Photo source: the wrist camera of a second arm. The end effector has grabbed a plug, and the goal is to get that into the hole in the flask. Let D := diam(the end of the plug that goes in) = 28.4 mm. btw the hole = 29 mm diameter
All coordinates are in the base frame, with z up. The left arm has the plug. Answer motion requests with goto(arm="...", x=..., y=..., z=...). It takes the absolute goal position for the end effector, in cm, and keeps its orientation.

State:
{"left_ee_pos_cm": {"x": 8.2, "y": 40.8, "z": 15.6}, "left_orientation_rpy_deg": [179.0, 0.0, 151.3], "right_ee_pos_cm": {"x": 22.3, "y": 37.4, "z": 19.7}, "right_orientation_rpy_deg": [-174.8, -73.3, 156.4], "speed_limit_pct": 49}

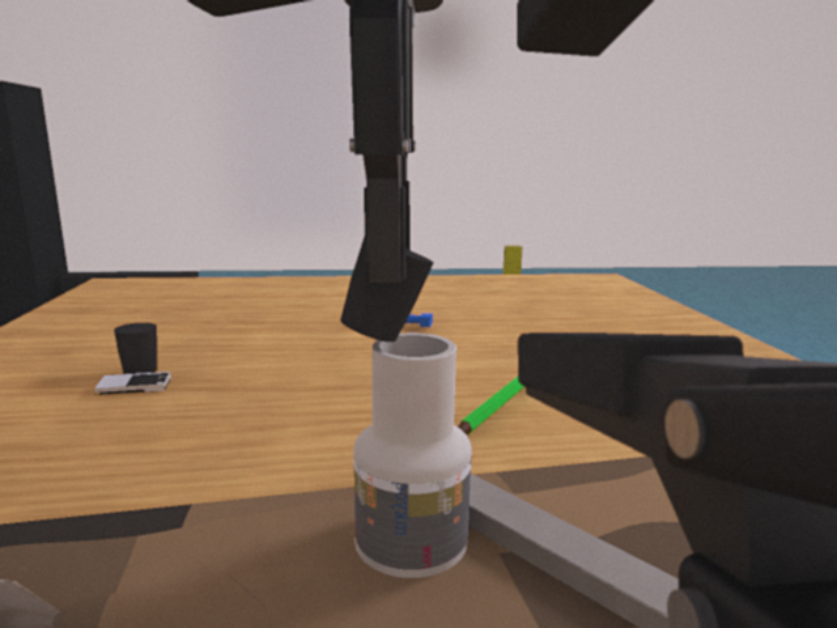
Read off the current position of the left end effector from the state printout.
{"x": 8.2, "y": 40.8, "z": 15.6}
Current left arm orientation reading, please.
[179.0, 0.0, 151.3]
